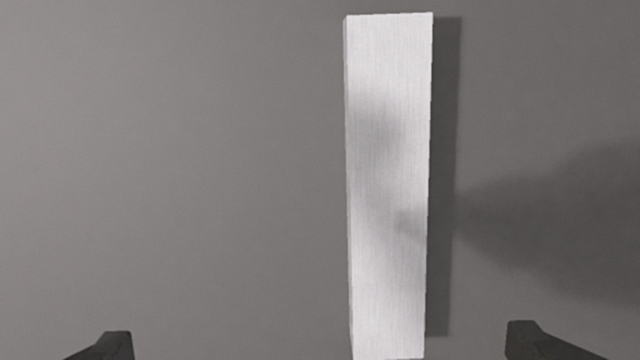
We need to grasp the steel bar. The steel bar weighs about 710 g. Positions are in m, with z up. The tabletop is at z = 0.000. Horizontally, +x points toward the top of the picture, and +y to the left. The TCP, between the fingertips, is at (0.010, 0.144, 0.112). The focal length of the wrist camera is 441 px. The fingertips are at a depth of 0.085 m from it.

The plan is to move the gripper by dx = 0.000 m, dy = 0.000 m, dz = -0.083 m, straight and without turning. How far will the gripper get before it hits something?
All the way

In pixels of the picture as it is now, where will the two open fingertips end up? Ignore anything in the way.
(221, 209) and (412, 205)

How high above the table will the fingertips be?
0.029 m

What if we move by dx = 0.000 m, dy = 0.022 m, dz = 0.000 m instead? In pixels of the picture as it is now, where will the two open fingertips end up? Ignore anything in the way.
(19, 348) and (391, 338)

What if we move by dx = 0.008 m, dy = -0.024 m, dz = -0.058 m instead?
(280, 210) and (506, 204)

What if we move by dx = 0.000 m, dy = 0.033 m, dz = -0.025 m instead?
(39, 285) and (328, 277)

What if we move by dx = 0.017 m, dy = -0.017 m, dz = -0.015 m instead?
(232, 234) and (560, 226)
